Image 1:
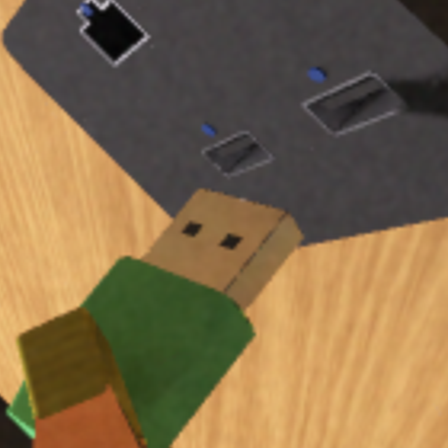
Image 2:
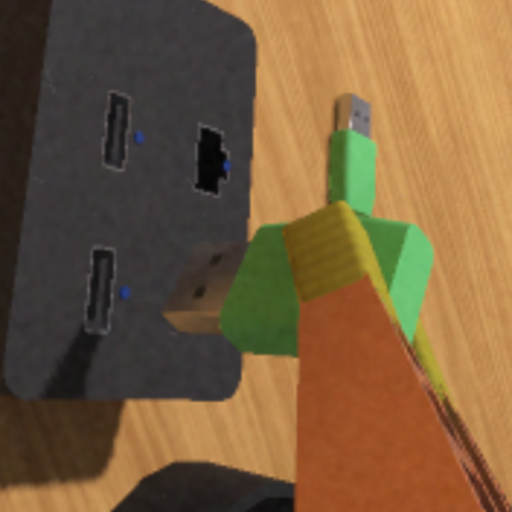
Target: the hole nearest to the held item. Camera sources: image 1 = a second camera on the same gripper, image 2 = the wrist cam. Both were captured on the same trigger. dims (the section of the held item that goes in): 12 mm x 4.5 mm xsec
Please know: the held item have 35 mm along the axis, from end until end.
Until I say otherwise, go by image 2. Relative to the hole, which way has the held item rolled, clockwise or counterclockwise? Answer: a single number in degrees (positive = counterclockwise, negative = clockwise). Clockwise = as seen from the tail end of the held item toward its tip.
-31.1

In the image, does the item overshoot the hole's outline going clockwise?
Yes.

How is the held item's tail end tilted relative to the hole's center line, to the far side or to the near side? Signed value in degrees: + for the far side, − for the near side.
-4.8

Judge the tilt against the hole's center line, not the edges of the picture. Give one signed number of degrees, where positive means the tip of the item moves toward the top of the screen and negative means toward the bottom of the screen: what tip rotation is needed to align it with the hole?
2.5

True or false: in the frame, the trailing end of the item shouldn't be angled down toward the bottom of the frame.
False
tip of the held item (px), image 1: (250, 210)
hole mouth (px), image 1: (351, 105)
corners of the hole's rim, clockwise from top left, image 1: (304, 105), (372, 74), (405, 105), (333, 133)
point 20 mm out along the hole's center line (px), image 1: (241, 222)
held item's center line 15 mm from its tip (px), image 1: (169, 311)
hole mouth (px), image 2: (100, 289)
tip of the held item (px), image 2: (187, 286)
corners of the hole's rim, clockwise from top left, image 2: (93, 247), (115, 251), (107, 331), (85, 329)
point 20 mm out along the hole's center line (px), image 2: (199, 296)
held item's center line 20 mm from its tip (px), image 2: (302, 286)
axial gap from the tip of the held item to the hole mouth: 17.6 mm
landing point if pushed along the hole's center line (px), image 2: (101, 281)
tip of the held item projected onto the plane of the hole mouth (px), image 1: (345, 108)
